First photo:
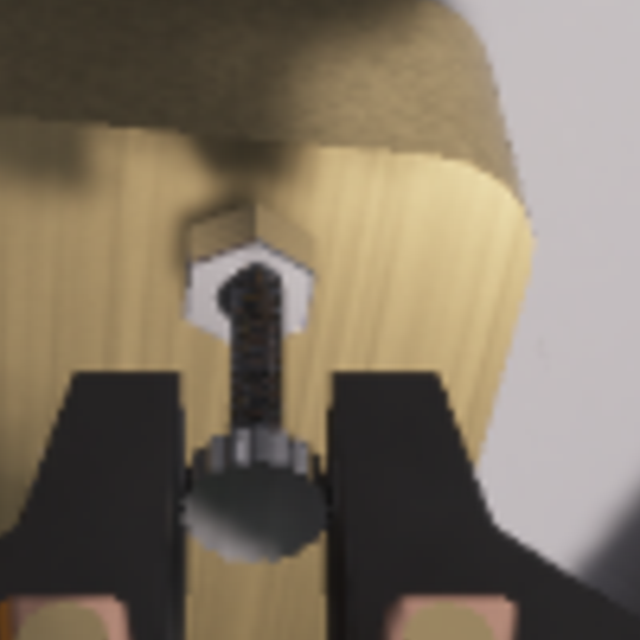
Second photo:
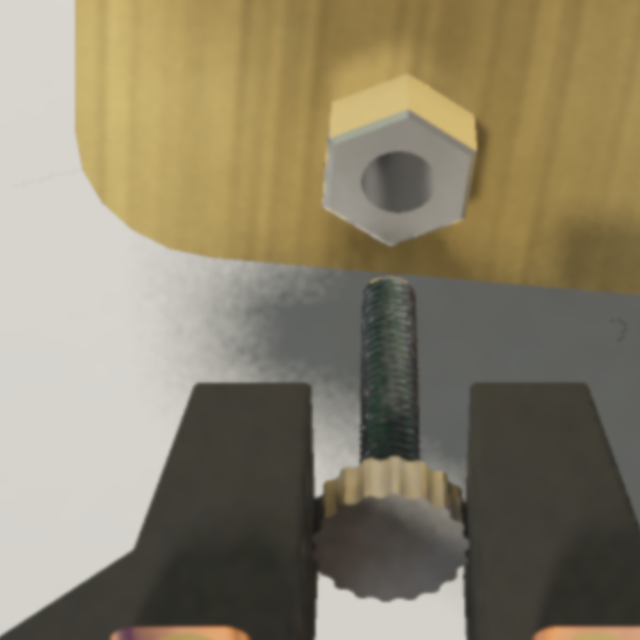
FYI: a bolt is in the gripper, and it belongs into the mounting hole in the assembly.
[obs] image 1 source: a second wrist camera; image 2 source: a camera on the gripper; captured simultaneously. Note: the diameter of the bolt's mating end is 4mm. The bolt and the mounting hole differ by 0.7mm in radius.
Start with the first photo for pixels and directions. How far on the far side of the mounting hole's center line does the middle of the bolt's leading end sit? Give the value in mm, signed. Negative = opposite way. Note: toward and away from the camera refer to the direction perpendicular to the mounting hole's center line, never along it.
-6.2

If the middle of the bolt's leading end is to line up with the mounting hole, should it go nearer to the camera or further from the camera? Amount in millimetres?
6.2 mm further
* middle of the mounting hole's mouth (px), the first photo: (248, 298)
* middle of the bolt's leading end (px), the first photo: (257, 281)
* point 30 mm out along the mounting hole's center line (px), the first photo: (247, 587)
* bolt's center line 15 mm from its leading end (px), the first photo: (256, 416)
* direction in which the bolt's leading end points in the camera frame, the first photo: [0.01, -0.58, 0.82]
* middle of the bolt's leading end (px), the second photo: (388, 296)
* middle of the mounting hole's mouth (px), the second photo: (398, 182)
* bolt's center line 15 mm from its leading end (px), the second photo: (389, 444)
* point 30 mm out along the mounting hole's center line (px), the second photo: (400, 481)
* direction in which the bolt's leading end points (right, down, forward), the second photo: [-0.01, -0.59, 0.81]
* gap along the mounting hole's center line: 5.4 mm
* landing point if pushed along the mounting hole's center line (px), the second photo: (388, 250)
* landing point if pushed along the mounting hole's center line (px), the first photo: (257, 238)

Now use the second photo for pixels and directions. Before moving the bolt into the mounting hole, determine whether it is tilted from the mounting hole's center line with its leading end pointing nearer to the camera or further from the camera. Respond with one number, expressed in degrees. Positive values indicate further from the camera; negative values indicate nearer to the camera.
-1

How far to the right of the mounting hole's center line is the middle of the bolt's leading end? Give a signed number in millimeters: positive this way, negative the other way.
-0.7

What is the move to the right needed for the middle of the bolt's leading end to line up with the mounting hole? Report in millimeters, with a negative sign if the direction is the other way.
0.7
